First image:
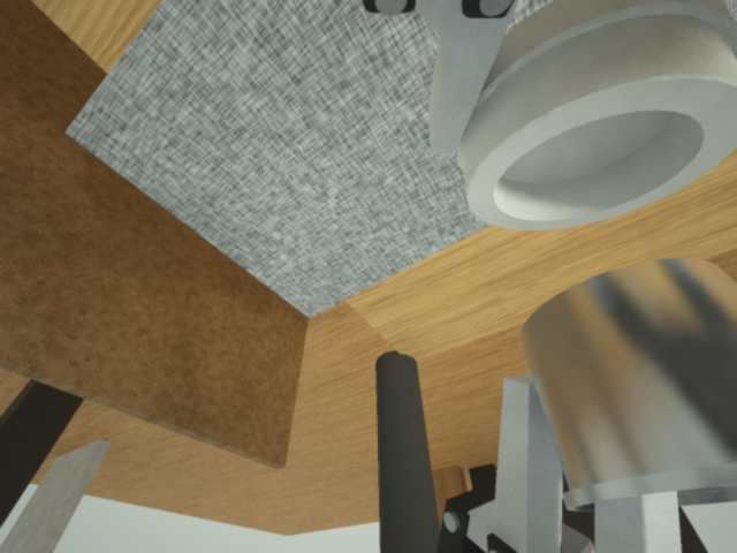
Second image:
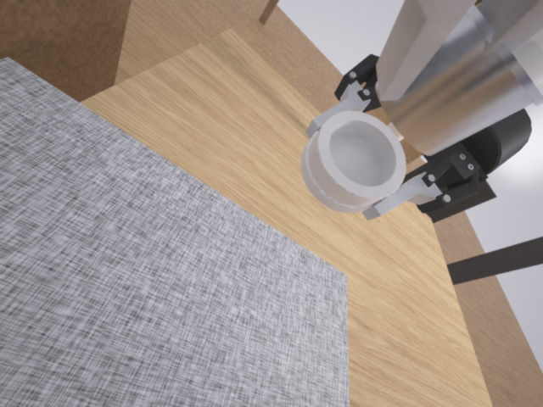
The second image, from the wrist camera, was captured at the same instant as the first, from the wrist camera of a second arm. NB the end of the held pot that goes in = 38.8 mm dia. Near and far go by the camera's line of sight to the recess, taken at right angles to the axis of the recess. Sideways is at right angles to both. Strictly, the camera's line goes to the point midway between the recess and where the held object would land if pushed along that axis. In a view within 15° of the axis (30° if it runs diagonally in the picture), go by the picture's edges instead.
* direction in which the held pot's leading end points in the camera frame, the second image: [-0.53, 0.40, 0.74]
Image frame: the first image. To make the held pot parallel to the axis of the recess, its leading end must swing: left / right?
right
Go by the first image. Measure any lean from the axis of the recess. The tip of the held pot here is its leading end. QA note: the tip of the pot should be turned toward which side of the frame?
Right
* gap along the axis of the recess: 33.5 mm
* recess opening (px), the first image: (584, 179)
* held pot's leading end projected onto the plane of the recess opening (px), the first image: (582, 186)
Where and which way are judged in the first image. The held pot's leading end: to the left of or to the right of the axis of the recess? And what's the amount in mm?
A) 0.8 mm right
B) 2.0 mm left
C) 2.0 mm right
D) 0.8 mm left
D
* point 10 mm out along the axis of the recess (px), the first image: (593, 216)
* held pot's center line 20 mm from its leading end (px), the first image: (668, 411)
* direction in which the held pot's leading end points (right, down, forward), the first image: [-0.04, -0.78, 0.63]
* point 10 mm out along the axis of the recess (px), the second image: (374, 142)
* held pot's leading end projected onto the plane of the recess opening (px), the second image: (361, 156)
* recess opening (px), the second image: (363, 152)
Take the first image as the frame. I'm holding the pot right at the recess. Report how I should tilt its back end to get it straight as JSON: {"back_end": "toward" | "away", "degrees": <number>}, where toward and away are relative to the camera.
{"back_end": "away", "degrees": 16}
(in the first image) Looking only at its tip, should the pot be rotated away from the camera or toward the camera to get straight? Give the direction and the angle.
Toward the camera, 16°
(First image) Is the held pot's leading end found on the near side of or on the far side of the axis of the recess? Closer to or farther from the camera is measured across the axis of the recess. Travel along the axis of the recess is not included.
far side
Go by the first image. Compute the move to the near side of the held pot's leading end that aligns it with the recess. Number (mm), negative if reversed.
3.2
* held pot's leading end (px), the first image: (612, 318)
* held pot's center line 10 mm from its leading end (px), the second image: (430, 99)
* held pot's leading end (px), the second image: (406, 117)
